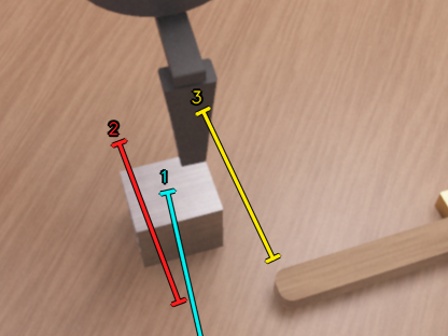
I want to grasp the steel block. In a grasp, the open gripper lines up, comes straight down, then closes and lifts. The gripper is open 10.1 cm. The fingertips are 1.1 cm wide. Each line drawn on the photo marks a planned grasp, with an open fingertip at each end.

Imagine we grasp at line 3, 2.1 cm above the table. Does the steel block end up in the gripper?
No.
